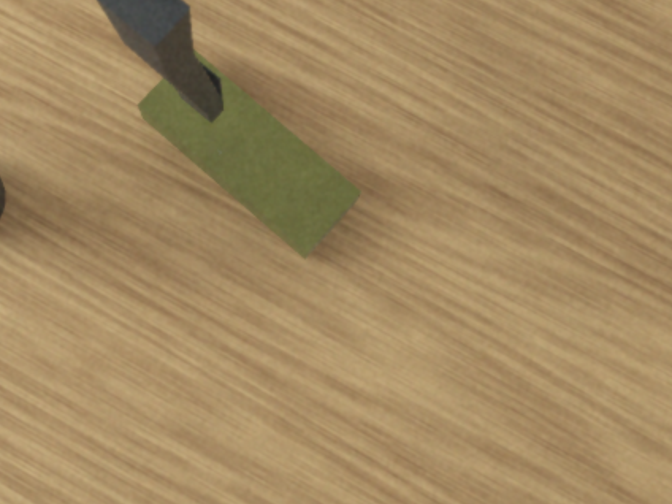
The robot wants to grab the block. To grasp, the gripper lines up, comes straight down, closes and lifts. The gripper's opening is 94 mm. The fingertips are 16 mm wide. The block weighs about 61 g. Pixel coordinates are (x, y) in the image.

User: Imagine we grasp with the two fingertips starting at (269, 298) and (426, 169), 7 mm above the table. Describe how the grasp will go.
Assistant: It slips out as the fingers close.
